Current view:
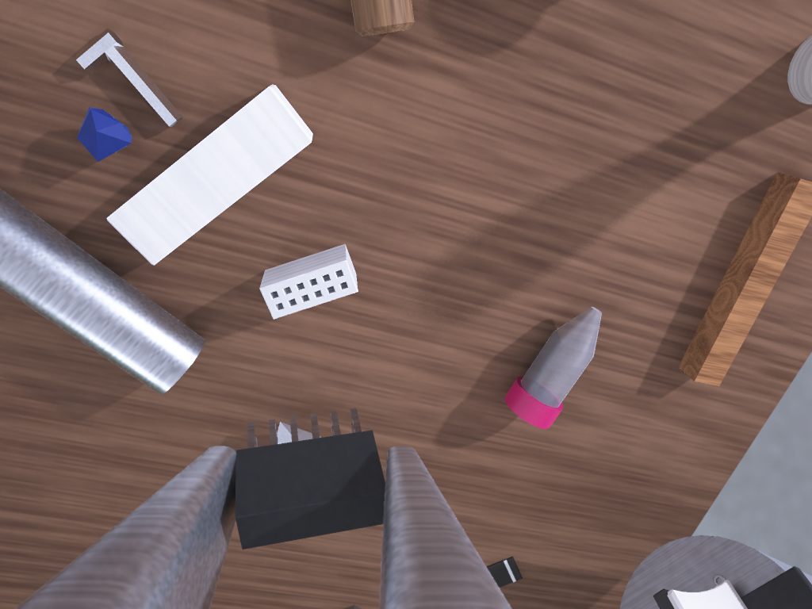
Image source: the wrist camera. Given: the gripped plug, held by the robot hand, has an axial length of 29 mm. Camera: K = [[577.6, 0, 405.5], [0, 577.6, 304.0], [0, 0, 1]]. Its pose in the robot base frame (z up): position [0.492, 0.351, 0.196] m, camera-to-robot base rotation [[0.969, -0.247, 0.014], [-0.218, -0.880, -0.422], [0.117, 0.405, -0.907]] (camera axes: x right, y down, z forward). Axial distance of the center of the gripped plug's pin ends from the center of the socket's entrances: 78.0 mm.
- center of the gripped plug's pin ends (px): [304, 424]
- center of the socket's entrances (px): [309, 290]
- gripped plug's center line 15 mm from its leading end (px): [309, 471]
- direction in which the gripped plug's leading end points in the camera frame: [-0.22, -0.55, 0.81]
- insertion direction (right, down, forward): [-0.12, -0.41, 0.91]
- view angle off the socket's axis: 23°
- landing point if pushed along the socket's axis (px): [313, 301]
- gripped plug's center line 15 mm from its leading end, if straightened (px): [301, 463]
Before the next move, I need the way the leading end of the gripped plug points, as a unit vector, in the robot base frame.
[-0.07, 0.19, -0.98]
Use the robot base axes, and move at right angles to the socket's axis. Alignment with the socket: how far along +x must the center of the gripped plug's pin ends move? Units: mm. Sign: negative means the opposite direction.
-0.1
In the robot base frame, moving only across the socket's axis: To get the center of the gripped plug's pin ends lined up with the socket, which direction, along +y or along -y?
+y
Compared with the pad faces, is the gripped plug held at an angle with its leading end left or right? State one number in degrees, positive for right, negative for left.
-13
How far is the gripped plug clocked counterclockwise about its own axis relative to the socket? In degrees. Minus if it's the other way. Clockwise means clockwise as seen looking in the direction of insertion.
-17
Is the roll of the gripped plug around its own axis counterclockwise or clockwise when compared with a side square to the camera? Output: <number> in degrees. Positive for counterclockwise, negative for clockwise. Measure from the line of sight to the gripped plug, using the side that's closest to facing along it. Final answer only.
-1
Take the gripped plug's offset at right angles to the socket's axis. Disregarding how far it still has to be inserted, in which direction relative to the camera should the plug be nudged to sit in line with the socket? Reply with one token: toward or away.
toward
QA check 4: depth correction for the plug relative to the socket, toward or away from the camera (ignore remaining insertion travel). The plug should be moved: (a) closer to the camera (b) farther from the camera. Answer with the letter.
a
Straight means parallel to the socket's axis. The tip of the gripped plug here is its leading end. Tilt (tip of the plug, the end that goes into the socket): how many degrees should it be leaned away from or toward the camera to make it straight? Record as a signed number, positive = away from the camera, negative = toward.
9°
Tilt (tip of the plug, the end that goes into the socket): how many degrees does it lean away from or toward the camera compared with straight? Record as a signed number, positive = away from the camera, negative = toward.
-9°
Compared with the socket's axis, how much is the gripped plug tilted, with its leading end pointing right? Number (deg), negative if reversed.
-8
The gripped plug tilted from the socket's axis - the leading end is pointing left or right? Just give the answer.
left
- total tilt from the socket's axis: 12°
